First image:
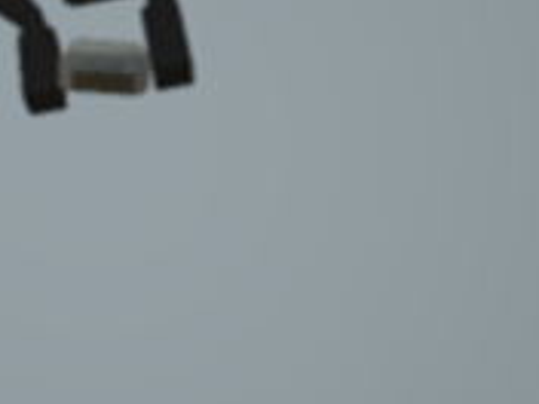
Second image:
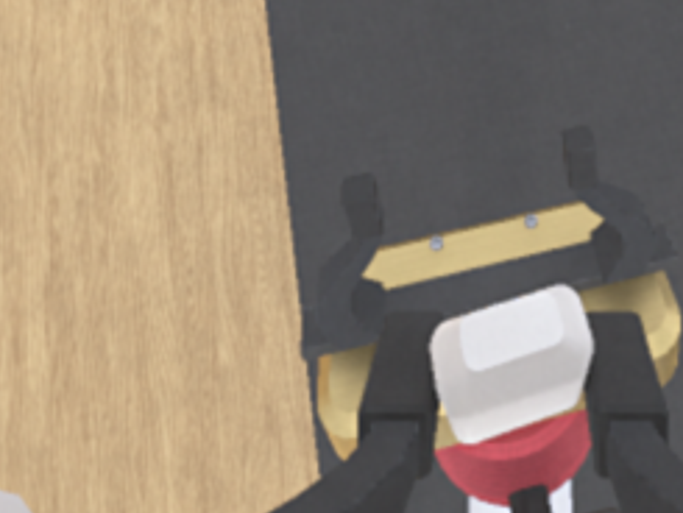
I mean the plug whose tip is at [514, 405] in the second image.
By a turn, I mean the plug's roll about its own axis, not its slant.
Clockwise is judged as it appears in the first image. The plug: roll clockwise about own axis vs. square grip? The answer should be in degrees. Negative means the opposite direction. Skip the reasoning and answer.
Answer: 16
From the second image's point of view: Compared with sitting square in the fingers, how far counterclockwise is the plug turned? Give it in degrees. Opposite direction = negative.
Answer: 16
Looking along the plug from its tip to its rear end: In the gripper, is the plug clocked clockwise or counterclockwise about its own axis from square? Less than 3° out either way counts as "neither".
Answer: Clockwise
